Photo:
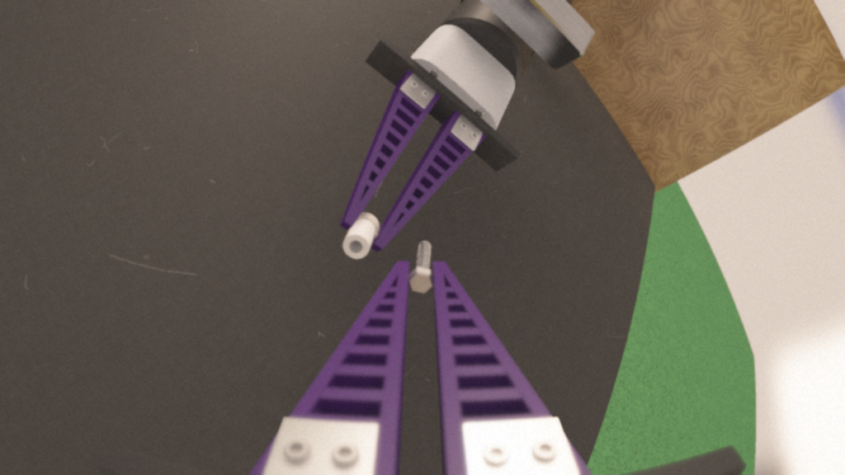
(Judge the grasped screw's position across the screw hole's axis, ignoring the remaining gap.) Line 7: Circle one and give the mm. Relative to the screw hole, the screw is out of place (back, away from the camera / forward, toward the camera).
Forward, toward the camera, 7 mm
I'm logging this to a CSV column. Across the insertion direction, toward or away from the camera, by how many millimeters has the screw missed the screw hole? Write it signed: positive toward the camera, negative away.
7
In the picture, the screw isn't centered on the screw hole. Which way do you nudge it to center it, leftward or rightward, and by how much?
Leftward, 27 mm
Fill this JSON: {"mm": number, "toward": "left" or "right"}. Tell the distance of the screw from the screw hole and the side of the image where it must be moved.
{"mm": 27, "toward": "left"}
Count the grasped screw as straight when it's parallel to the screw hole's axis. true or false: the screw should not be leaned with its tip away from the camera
false
